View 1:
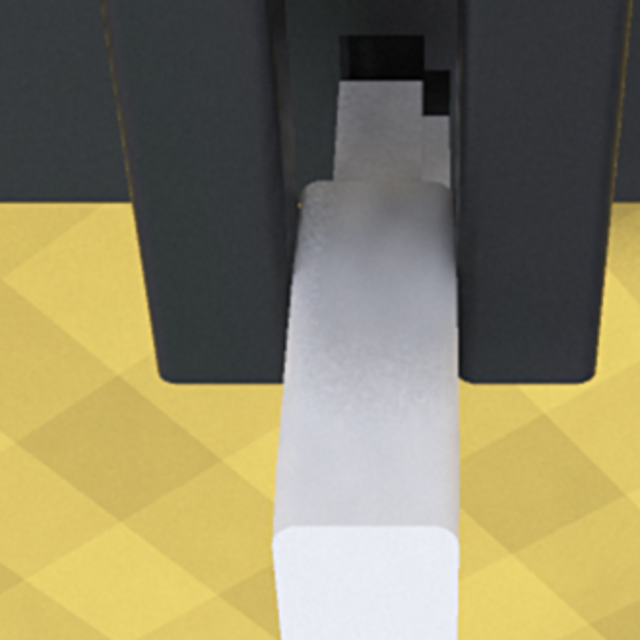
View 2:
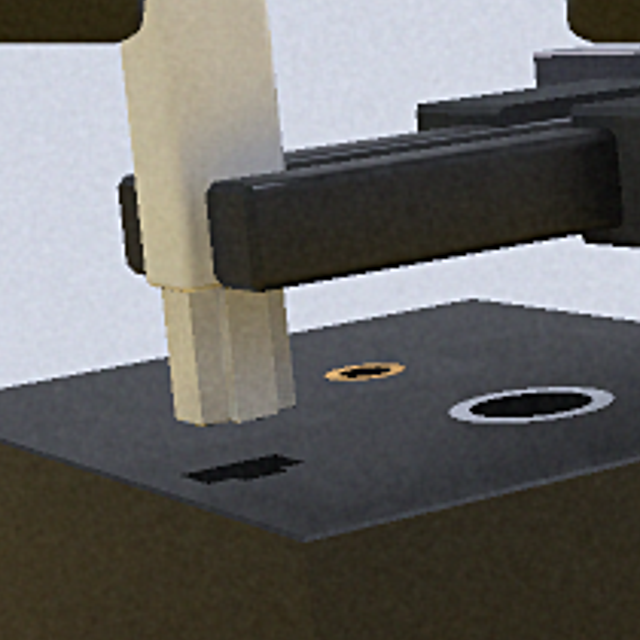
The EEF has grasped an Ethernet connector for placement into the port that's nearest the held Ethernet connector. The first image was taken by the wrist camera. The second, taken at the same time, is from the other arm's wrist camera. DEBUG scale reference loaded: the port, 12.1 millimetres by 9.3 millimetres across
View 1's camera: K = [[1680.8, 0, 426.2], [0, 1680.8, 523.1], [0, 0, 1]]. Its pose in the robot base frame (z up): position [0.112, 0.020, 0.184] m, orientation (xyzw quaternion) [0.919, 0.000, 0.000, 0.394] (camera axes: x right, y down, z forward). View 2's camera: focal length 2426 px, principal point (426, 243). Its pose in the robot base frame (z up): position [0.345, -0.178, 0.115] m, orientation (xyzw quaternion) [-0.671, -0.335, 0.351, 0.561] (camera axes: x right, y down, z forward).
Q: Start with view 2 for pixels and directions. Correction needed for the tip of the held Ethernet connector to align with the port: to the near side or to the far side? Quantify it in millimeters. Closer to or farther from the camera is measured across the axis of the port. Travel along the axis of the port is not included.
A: Far side, 0.1 mm
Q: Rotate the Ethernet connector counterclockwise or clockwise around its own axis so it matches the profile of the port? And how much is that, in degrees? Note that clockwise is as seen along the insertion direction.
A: 0 degrees
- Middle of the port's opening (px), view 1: (382, 98)
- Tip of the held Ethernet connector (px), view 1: (382, 140)
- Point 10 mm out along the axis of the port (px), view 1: (380, 166)
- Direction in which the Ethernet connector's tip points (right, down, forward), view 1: [0.00, -0.73, 0.69]
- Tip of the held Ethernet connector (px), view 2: (236, 413)
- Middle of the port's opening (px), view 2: (242, 468)
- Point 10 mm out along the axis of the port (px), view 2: (232, 380)
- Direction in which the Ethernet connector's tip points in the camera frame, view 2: [0.10, 0.99, 0.12]
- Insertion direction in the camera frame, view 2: [0.10, 0.99, 0.12]
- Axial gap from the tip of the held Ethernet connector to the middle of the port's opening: 6.2 mm
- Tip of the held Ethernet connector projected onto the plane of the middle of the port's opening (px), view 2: (242, 469)
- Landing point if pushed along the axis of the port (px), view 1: (383, 99)
